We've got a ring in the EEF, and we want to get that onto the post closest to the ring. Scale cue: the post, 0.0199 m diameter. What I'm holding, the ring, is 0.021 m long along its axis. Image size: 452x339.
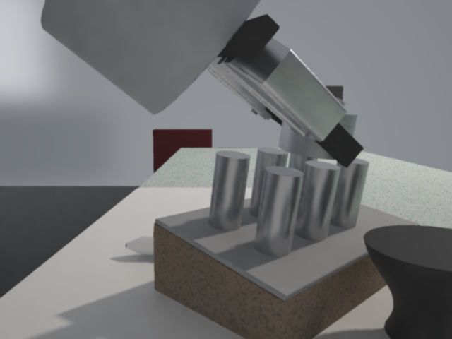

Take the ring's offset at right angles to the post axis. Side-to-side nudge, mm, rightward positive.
-12.4 mm
